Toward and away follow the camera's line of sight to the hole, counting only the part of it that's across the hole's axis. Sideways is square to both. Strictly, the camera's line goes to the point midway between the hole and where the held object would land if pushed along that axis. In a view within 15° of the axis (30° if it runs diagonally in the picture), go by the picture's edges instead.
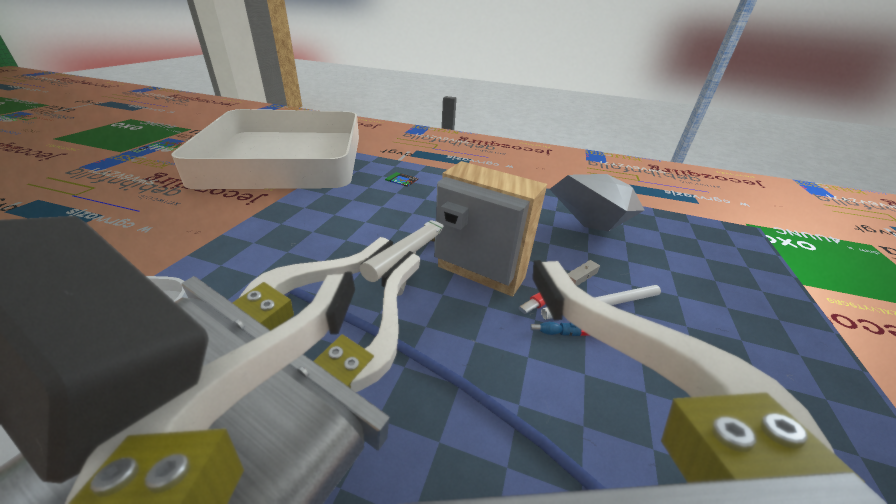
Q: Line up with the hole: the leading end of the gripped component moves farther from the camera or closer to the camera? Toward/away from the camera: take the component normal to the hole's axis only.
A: Closer
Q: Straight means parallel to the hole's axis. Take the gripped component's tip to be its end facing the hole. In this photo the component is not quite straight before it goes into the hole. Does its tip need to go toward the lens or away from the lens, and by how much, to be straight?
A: Toward the lens, 5°
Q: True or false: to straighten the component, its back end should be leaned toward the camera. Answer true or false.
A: false
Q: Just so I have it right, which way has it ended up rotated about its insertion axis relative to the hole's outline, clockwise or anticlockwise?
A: Clockwise
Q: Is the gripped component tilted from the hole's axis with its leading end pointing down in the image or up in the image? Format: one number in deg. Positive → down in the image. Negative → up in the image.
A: +3
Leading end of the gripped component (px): (439, 225)
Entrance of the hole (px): (450, 218)
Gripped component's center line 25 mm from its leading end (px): (418, 239)
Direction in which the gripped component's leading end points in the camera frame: [0.48, -0.39, 0.79]
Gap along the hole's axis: 11.2 mm
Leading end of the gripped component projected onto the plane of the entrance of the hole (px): (447, 217)
